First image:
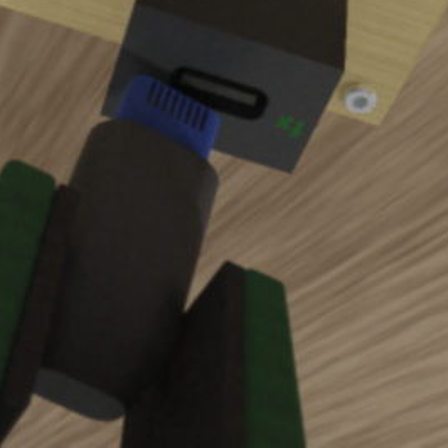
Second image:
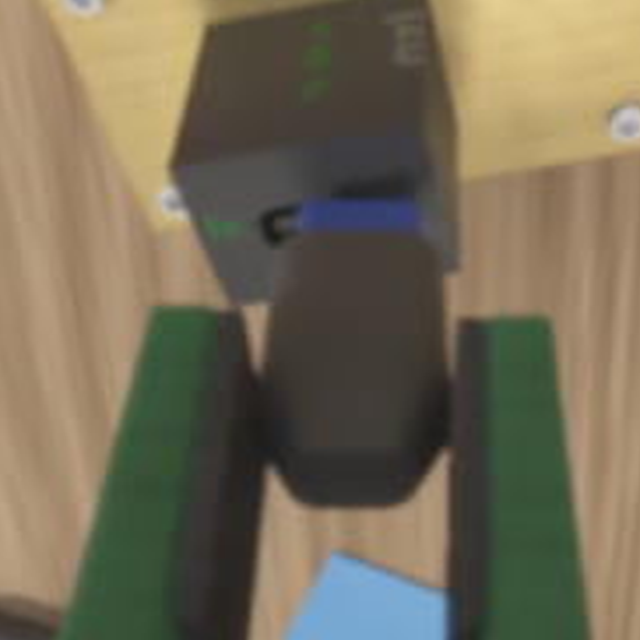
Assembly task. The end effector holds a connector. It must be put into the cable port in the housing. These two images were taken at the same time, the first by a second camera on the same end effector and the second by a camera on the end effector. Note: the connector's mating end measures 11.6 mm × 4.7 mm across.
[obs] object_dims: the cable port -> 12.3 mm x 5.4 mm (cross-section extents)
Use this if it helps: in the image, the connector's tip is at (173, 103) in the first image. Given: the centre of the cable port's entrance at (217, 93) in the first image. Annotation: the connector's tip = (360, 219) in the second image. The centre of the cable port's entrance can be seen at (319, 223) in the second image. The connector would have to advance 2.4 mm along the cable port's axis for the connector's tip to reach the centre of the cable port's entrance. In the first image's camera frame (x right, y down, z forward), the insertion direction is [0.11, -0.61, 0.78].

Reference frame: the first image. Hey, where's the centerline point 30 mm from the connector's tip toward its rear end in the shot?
(95, 328)
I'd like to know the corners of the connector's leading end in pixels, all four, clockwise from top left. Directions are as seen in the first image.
(138, 69), (224, 116), (206, 136), (122, 90)
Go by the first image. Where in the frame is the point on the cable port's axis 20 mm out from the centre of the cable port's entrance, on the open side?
(192, 220)
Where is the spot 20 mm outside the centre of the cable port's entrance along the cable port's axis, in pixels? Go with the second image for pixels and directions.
(303, 363)
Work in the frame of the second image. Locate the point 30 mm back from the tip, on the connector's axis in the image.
(353, 420)
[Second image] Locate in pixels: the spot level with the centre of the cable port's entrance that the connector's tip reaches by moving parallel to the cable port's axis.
(361, 204)
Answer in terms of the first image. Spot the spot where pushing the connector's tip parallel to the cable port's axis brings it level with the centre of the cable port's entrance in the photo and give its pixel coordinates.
(176, 90)
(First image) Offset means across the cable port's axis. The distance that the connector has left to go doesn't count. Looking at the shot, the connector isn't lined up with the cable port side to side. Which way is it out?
Left
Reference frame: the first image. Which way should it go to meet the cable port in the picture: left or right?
Right
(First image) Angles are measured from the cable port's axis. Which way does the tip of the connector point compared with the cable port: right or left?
Right
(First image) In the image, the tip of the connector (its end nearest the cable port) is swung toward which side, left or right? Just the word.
right
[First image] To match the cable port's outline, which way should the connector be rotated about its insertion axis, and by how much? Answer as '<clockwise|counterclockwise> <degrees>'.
counterclockwise 13
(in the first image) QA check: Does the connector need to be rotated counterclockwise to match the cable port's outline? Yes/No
Yes
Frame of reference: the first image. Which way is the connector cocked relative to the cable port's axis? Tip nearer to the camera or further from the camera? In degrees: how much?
Nearer, 6°
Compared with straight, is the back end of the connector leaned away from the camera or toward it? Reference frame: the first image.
Away from the camera
